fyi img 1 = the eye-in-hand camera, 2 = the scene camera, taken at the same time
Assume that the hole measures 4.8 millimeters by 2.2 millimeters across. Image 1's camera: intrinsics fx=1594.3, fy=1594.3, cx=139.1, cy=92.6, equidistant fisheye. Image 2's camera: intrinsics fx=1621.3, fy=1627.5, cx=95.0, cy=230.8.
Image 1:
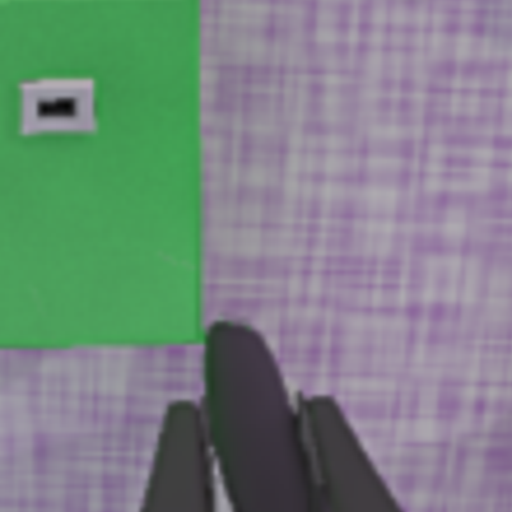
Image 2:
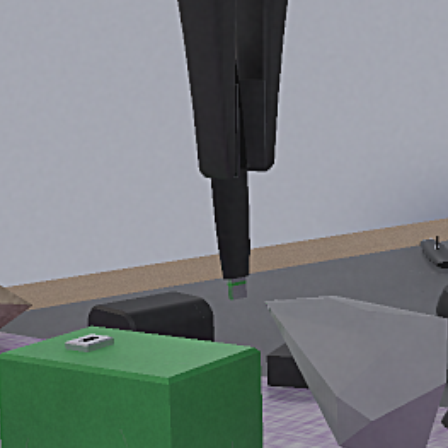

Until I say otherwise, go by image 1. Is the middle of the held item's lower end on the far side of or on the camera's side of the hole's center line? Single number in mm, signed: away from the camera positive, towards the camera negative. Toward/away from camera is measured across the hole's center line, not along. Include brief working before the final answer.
Image 1: tip at [233, 320], hole at [57, 108]
Image 2: tip at [237, 298], hole at [89, 339]
Let g be the gap along the axis, d the offset away from image 1's camera, and s the offset to the right in image 1
s ≈ 21.8 mm
In image 1 it looks 24.1 mm out along the axis: 0.26 g + 0.95 d - 0.19 s = 24.1
In image 2 it looks 7.8 mm out along the axis: 0.98 g - 0.14 d + 0.17 s = 7.8
Solving: g = 8.1 mm, d = 27.5 mm
=> 27.5
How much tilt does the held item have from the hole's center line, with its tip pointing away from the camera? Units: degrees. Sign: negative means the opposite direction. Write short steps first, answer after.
If it were straight, the held item would be seen about 23° from end-on
It's seen about 20° from end-on
Its rear end leans 23 - 20 = 3° towards the camera, so its tip points away from the camera
=> 3
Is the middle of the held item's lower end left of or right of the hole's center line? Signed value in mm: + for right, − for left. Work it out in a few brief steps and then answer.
Tip at [233, 320], hole at [57, 108]
Gap along the axis ≈ 8.1 mm
Pushed straight in, it lands at [229, 296]
Its miss has a component of 163.9 px right
Scale that way ≈ 7.51 px/mm
Offset = 163.9 / 7.51 = 21.8 mm
=> 21.8
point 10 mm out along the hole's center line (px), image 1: [54, 129]
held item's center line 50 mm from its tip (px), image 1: [265, 486]
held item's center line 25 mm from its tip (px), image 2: [230, 192]
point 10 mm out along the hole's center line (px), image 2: [87, 297]
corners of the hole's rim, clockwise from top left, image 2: [79, 340], [92, 336], [99, 337], [86, 341]
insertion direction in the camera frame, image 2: [0.05, 0.99, 0.15]
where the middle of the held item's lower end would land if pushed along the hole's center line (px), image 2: [239, 332]
